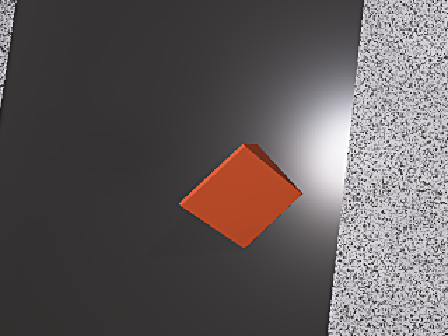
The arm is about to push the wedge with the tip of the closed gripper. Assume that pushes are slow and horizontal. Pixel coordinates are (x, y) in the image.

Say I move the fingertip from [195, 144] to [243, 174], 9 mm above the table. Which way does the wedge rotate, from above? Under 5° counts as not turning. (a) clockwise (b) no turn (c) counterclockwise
a
